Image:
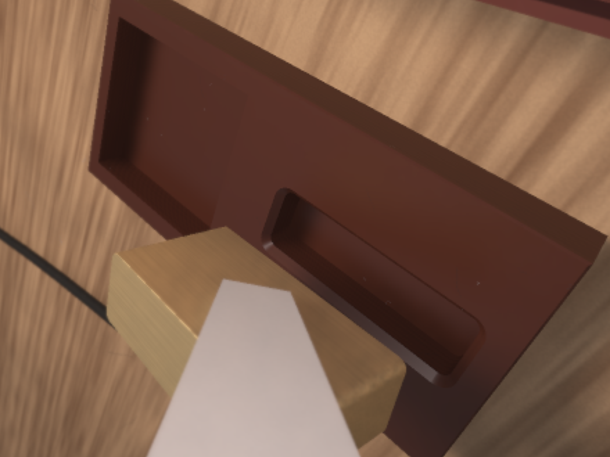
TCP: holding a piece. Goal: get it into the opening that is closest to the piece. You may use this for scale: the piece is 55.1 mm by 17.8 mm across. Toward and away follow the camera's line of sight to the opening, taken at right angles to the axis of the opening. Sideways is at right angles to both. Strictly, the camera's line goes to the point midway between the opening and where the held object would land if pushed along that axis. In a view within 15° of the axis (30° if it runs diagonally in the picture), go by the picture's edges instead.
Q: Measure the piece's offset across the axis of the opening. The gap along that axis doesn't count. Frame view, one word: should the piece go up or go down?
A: down
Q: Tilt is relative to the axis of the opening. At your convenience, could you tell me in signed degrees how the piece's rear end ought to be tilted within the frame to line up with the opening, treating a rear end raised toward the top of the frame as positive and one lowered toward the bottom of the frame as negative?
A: -11°
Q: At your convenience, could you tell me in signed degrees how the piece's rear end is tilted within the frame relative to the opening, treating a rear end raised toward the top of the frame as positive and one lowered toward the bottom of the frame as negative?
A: +11°
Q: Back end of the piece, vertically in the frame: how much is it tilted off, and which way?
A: 11°, up
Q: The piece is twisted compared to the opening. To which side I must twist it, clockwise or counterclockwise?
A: Clockwise
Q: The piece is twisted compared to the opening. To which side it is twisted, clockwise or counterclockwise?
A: Counterclockwise
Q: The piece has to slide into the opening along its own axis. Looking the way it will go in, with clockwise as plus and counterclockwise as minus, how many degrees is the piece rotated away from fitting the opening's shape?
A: -10°
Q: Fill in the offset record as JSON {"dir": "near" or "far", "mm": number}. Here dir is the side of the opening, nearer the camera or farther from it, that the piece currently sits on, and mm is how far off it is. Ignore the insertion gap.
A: {"dir": "far", "mm": 1}
